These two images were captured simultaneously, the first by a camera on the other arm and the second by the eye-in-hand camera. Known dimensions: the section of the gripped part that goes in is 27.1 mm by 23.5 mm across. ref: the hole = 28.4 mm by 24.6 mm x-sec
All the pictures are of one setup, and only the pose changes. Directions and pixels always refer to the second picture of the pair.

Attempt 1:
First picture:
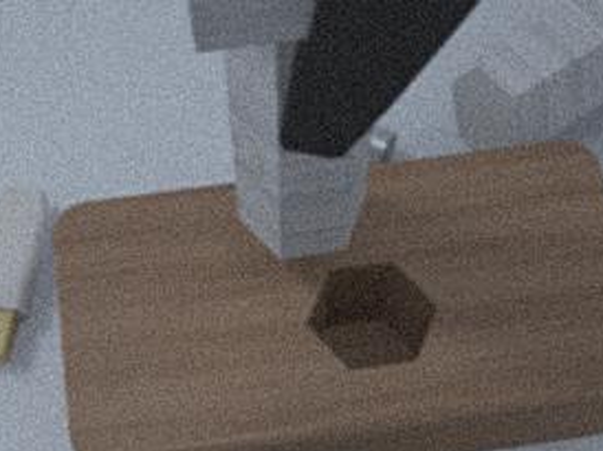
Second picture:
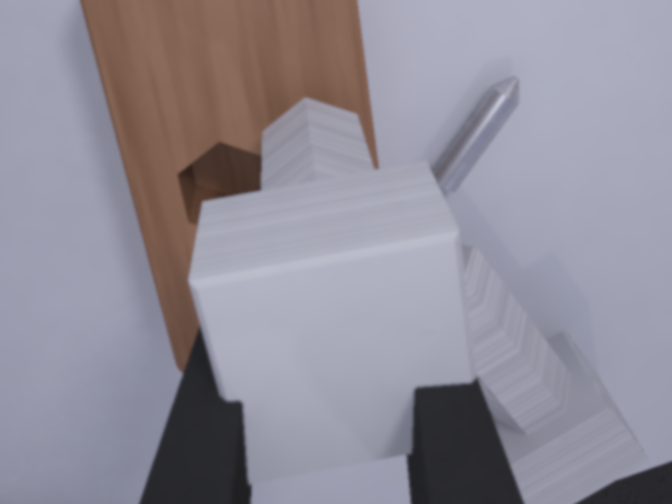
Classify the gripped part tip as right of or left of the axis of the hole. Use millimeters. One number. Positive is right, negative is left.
21.5
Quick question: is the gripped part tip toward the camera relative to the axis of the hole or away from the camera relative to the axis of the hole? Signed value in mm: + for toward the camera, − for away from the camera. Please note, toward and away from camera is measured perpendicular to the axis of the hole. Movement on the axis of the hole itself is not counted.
14.9
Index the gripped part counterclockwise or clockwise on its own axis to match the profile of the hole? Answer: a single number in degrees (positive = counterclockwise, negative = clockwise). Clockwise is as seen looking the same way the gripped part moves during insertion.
-1
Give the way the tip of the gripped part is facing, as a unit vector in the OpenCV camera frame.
[-0.08, -0.35, 0.93]

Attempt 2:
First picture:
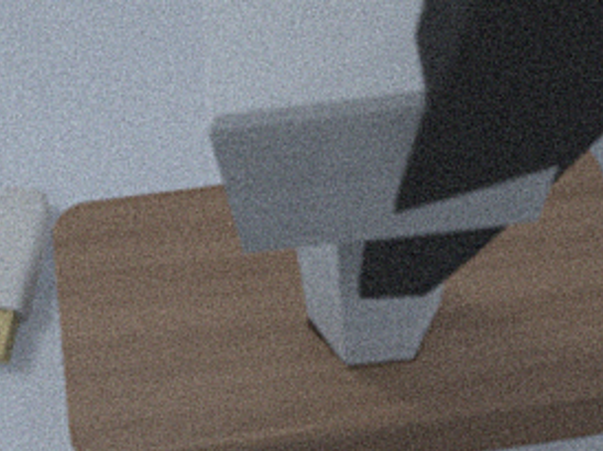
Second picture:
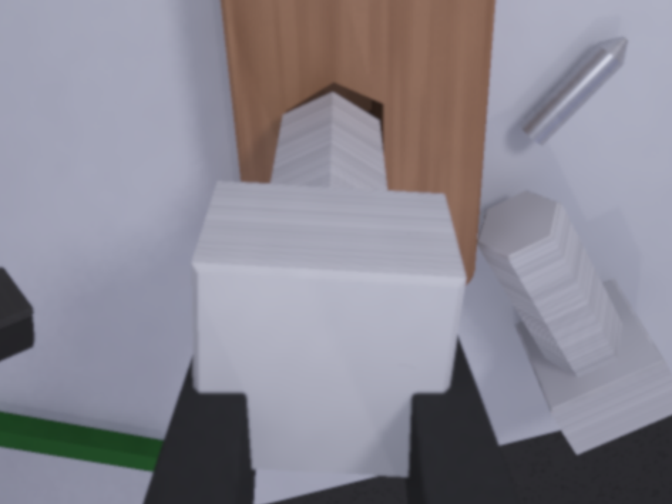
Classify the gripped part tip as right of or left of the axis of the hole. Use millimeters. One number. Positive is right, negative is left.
-1.9
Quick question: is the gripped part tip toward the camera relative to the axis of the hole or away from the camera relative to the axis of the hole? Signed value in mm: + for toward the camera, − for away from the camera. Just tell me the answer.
0.8
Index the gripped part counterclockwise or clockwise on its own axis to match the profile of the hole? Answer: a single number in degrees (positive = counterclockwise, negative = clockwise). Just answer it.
6
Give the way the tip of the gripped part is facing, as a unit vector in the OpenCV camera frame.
[0.01, -0.39, 0.92]

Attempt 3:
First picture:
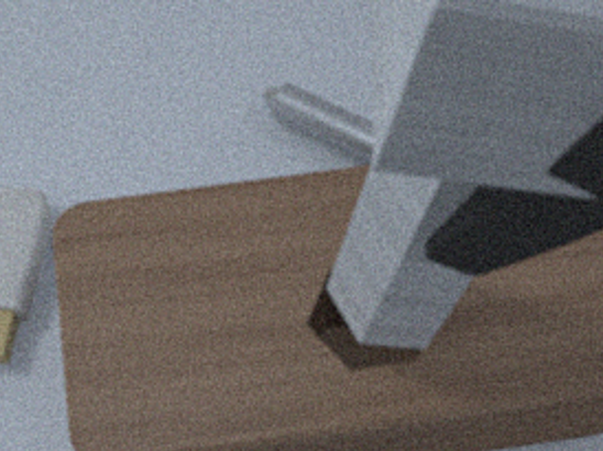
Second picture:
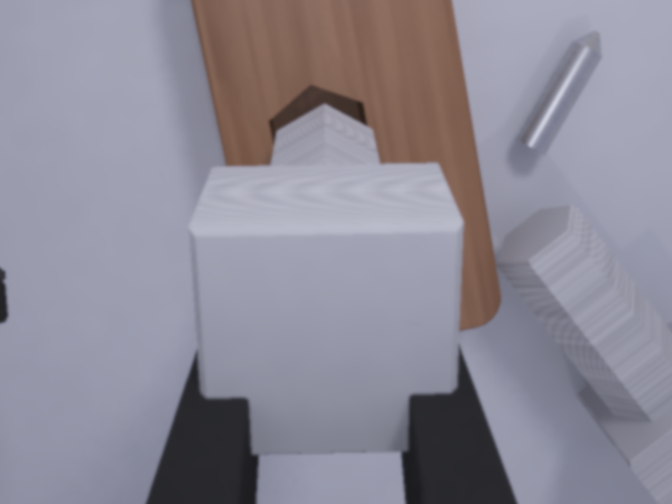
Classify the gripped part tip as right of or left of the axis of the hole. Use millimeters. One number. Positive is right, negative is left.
0.7
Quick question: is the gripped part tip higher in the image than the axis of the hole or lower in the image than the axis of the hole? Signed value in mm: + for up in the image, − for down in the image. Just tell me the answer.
-3.2
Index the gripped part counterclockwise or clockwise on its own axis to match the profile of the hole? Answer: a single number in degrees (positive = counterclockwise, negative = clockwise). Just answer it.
10
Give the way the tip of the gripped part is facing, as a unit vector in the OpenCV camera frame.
[-0.02, -0.28, 0.96]

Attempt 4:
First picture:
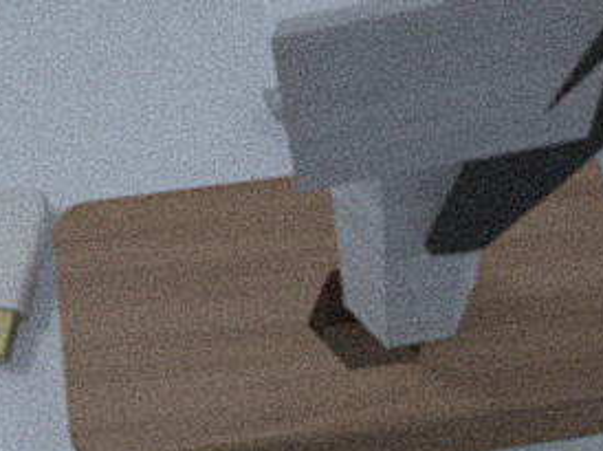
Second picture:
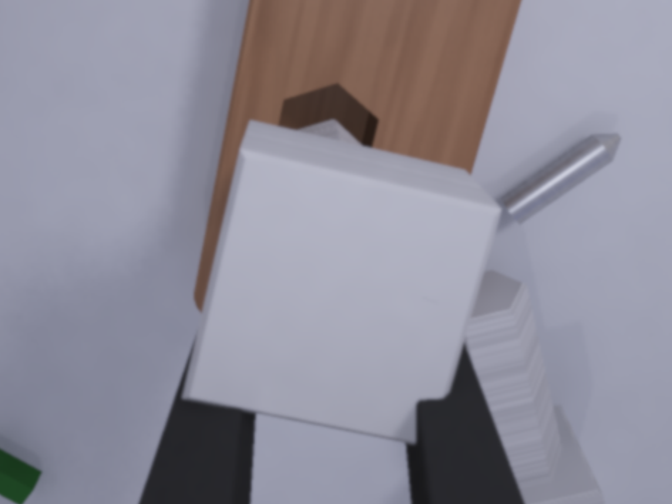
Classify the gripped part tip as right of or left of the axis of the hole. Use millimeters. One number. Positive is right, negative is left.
-1.3
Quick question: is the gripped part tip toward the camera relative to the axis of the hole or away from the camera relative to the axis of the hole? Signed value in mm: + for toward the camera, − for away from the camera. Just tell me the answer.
-7.4
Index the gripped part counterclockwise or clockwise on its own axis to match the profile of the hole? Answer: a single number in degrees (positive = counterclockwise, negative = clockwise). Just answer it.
2
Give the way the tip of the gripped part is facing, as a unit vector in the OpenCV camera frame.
[-0.05, -0.16, 0.99]
